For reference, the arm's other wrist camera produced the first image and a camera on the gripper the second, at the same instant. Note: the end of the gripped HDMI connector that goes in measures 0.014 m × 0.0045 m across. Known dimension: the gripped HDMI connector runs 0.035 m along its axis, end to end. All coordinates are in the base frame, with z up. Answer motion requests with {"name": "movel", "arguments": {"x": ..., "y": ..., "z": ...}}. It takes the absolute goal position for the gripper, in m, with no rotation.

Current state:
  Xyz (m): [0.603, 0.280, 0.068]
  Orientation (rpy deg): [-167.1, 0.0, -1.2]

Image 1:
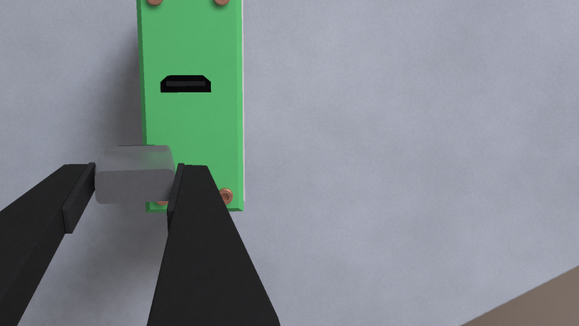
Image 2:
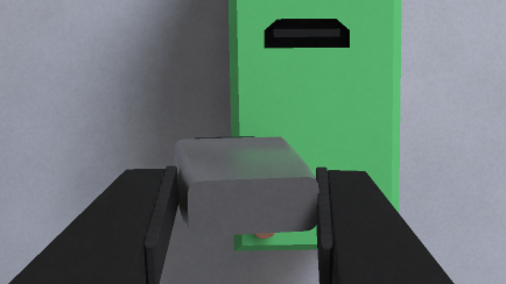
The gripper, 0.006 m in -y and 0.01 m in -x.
{"name": "movel", "arguments": {"x": 0.593, "y": 0.274, "z": 0.068}}
